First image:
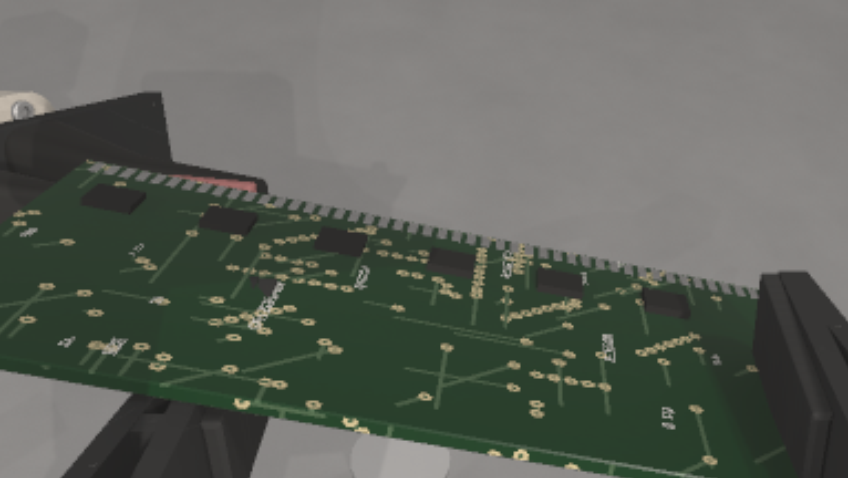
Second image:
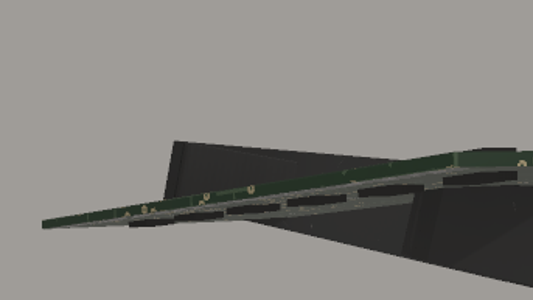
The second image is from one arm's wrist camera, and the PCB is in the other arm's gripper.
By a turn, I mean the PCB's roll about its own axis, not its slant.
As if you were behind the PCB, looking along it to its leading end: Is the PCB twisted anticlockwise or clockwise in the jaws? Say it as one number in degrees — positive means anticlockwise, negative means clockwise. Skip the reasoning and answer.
-12

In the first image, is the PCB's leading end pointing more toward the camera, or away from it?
Away
